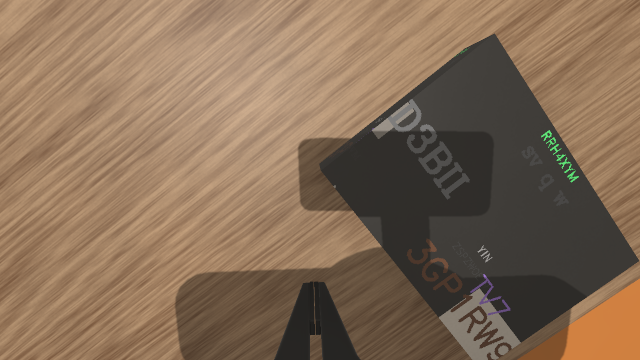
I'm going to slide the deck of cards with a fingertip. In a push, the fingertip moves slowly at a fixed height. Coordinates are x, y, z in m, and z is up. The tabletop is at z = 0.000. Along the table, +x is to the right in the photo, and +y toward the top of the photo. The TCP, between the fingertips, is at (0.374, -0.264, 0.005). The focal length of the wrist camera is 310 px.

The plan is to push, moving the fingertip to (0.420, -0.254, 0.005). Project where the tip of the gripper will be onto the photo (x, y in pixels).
(438, 259)

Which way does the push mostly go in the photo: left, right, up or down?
right

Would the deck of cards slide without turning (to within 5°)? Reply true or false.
false

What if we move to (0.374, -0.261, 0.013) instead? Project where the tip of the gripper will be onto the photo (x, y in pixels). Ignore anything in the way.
(314, 290)
